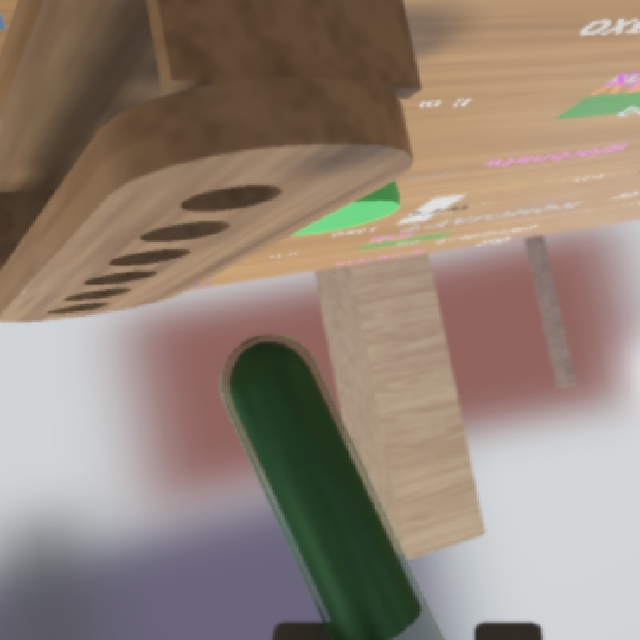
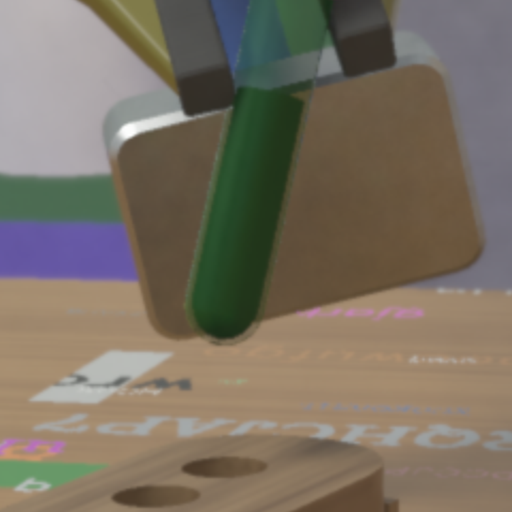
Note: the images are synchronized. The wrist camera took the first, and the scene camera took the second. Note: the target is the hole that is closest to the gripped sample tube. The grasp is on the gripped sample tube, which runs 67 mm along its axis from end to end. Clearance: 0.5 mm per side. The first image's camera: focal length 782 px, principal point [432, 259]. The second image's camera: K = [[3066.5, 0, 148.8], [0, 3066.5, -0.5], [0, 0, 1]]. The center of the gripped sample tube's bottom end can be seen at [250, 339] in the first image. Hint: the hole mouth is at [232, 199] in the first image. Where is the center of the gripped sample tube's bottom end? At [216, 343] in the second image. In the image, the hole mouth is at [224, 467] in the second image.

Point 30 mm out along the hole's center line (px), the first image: [275, 438]
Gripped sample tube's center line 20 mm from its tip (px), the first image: [321, 492]
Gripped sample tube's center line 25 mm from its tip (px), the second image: [253, 176]
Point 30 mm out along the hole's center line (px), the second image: [216, 262]
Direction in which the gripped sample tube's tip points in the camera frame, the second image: [-0.21, 0.97, 0.09]
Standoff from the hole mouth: 17.8 mm
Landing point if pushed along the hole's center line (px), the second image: [220, 464]
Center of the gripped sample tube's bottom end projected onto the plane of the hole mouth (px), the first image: [225, 196]
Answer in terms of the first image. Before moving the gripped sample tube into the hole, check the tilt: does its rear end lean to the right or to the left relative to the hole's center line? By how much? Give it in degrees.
14° right
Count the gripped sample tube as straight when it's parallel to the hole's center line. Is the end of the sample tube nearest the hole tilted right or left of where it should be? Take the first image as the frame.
left
